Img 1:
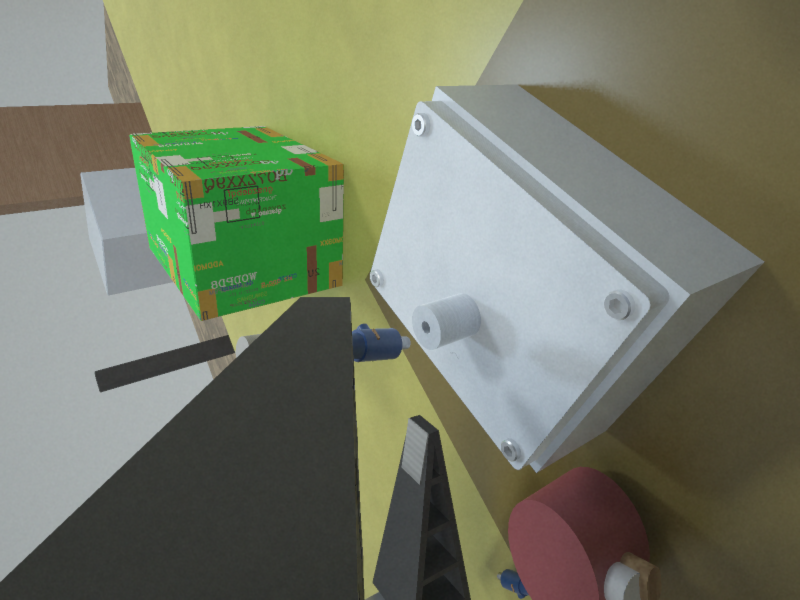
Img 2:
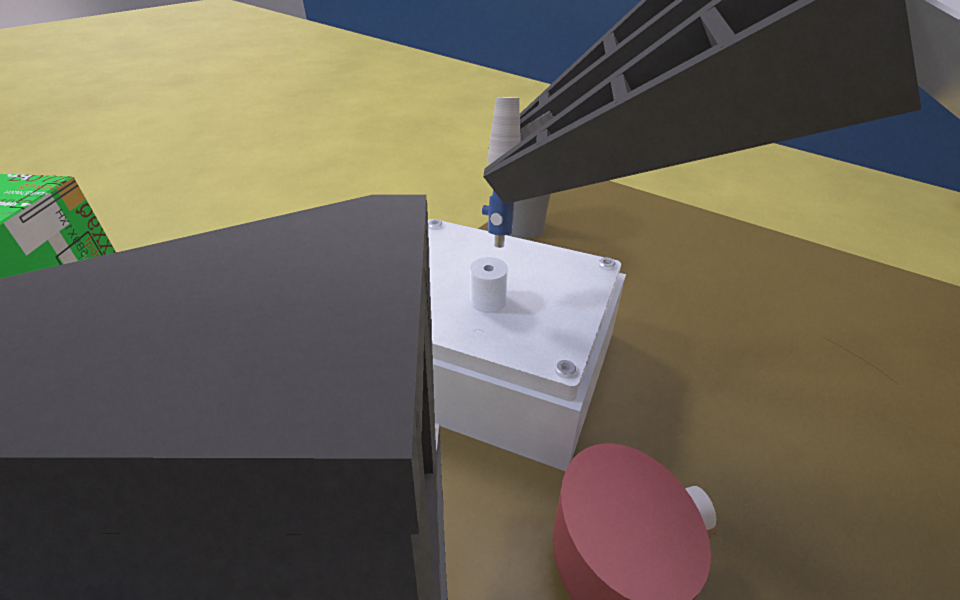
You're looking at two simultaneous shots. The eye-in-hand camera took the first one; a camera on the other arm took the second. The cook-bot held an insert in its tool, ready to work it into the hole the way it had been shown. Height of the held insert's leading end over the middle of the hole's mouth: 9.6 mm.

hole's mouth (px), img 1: (425, 327)
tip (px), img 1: (406, 342)
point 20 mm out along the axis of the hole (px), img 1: (367, 347)
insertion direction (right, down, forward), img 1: [0.81, -0.23, 0.53]
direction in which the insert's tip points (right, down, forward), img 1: [0.75, 0.01, 0.66]
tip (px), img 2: (499, 246)
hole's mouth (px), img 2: (488, 268)
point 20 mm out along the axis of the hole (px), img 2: (489, 219)
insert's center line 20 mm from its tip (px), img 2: (502, 188)
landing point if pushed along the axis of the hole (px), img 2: (498, 268)
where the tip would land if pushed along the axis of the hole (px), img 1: (433, 333)
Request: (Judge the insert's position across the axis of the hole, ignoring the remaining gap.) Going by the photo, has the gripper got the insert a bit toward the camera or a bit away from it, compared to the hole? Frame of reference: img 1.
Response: A bit toward the camera, 3 mm.
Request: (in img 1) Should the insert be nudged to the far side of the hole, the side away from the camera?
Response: Yes
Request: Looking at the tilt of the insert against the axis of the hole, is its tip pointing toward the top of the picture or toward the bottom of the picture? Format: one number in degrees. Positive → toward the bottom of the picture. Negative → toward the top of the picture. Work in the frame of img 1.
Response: 11.6
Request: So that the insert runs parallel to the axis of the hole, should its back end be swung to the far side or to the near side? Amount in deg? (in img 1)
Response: far side, 11.0°
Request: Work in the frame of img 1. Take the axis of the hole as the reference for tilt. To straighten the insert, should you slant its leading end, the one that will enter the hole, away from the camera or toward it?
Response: toward
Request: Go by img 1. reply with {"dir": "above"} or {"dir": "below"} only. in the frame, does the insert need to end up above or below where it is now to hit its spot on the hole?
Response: {"dir": "above"}
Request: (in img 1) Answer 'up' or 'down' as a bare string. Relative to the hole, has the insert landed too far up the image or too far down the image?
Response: down
